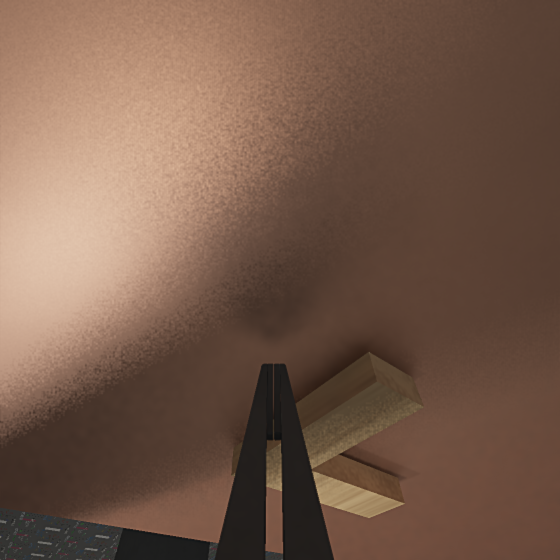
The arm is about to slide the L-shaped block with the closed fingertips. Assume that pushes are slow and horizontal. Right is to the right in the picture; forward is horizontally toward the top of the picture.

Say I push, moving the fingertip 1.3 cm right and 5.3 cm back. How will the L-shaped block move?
It slides along with almost no turn.

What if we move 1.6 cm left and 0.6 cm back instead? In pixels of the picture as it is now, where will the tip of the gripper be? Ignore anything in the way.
[233, 376]

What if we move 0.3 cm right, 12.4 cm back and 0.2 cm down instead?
[280, 491]

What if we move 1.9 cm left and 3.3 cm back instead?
[233, 414]
